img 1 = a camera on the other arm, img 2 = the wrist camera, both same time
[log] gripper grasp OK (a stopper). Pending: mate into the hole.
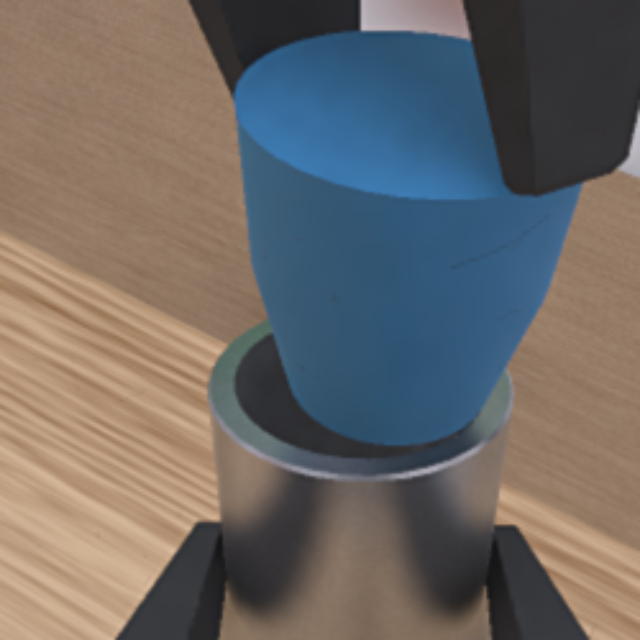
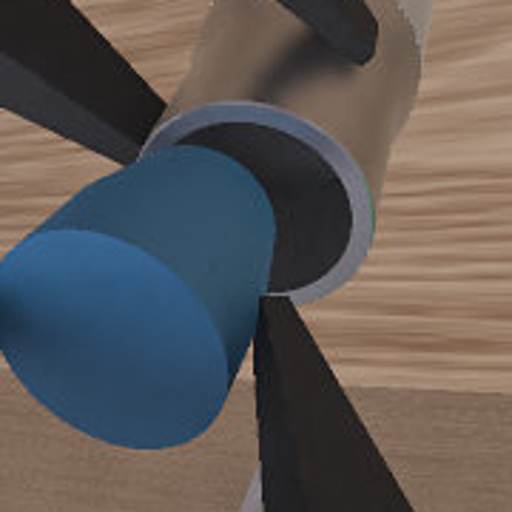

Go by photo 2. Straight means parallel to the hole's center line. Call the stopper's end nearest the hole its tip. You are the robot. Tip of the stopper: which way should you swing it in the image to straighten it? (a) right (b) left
b
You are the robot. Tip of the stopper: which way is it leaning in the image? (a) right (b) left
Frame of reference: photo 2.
a
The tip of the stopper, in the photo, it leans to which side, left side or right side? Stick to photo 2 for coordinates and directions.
right
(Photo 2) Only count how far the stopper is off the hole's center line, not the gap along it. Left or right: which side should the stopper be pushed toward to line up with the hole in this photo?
right
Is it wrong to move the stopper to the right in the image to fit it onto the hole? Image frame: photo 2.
No
